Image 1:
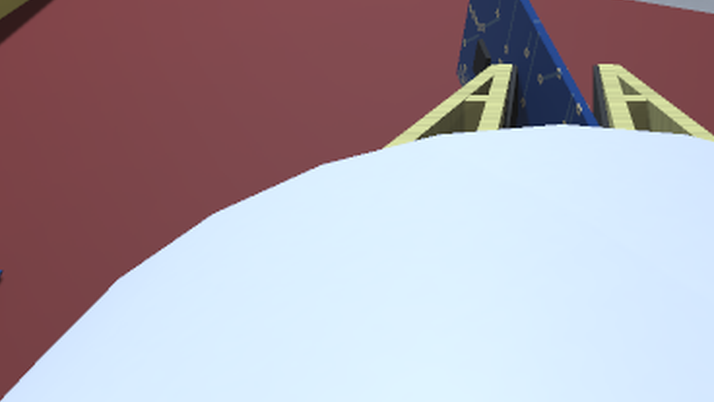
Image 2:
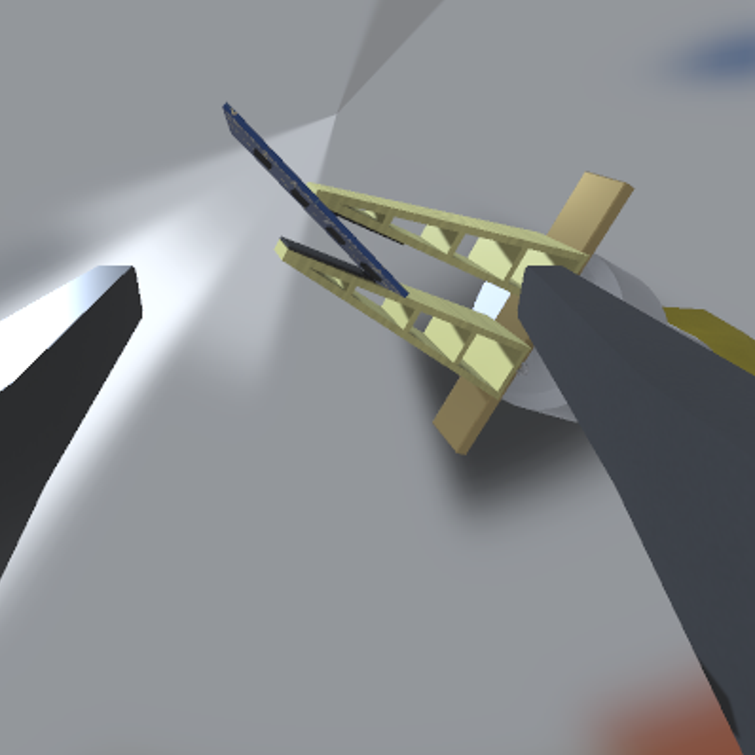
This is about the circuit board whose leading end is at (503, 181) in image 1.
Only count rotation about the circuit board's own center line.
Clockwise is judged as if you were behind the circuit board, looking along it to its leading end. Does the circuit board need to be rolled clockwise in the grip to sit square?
Yes
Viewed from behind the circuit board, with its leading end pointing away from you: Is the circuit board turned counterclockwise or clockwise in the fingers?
Counterclockwise
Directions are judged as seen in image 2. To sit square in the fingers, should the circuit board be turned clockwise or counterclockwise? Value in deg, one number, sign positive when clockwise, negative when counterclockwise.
-20
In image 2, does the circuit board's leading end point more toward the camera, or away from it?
Toward
